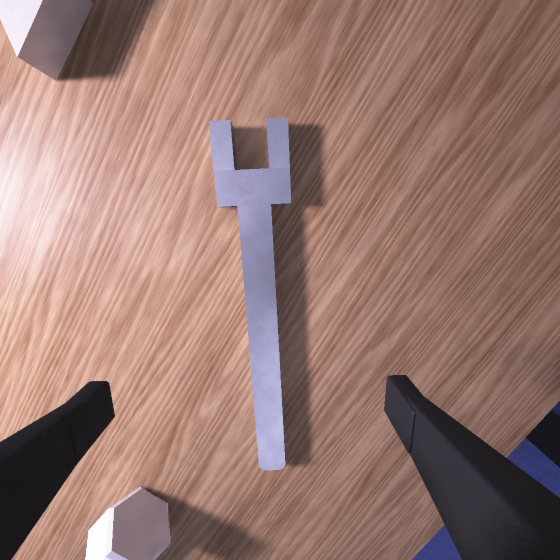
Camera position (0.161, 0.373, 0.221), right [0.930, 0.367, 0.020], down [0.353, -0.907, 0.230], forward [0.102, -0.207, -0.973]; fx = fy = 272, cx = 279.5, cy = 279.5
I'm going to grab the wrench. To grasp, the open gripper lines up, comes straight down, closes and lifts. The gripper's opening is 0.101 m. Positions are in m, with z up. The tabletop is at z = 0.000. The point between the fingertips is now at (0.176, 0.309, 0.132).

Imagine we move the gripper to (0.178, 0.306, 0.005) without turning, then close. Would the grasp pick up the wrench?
Yes.
